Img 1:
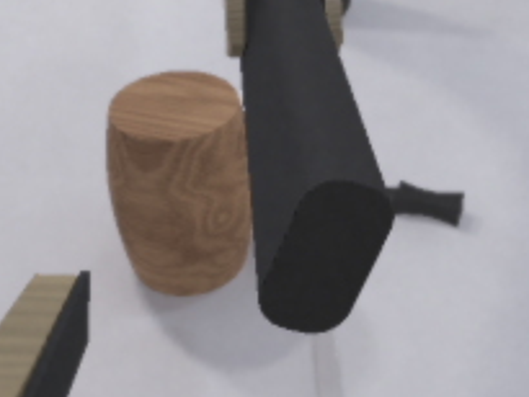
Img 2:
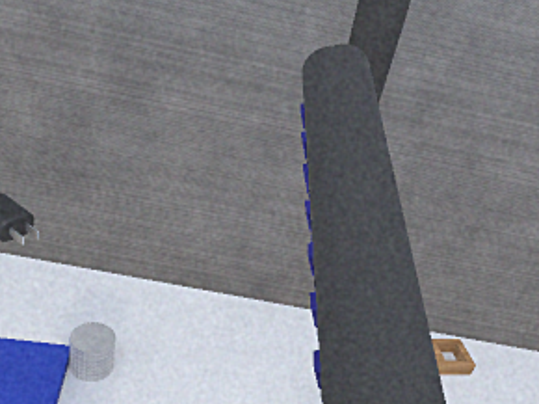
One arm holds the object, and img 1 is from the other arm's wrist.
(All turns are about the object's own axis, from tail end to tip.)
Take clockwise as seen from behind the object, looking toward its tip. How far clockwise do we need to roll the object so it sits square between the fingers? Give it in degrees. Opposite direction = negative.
+16.9

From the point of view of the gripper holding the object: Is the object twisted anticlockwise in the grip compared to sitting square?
yes

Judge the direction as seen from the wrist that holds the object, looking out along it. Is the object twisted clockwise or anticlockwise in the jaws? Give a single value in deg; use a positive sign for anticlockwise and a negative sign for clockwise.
+16.9

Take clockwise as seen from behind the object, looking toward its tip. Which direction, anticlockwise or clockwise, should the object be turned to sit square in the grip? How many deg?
clockwise, 16.9°

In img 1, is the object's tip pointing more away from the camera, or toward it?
toward
